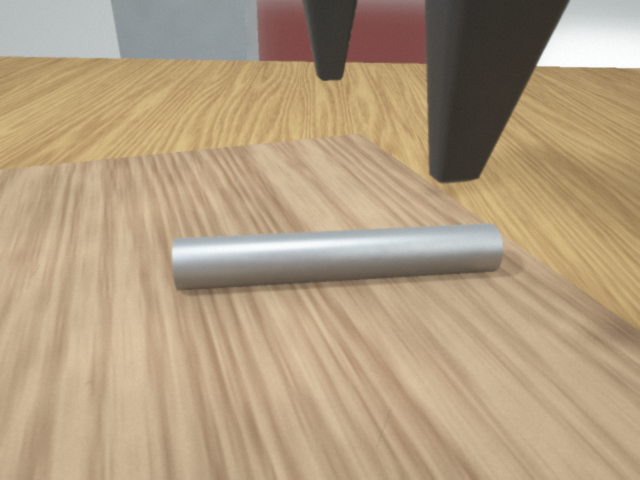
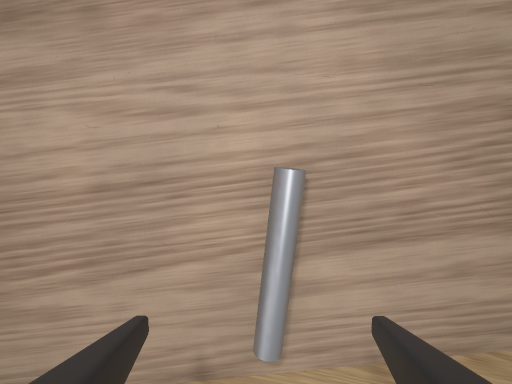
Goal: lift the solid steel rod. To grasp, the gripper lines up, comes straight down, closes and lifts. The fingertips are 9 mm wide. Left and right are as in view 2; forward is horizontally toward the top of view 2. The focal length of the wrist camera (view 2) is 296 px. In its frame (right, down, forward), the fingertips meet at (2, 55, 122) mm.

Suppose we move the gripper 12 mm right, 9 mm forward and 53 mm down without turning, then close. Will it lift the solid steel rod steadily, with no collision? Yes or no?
Yes
